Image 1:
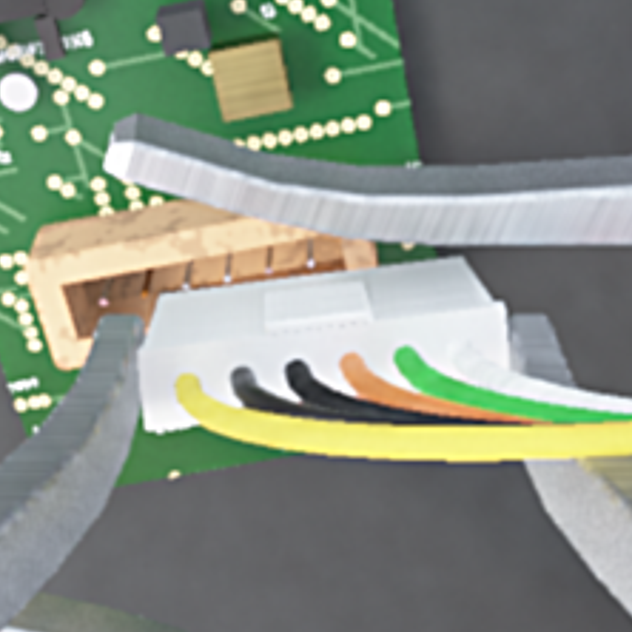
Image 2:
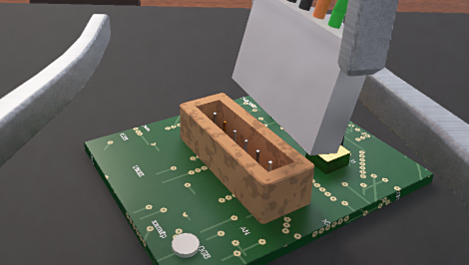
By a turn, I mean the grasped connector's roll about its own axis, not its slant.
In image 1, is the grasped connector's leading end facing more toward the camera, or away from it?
Away
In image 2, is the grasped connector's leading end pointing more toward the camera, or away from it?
Away
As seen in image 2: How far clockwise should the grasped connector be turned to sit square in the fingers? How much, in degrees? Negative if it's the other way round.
6.8
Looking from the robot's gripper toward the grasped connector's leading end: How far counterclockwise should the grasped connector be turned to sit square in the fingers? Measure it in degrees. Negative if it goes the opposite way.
-6.8
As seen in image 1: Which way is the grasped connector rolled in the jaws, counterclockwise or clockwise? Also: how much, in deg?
Counterclockwise, 6.8 degrees
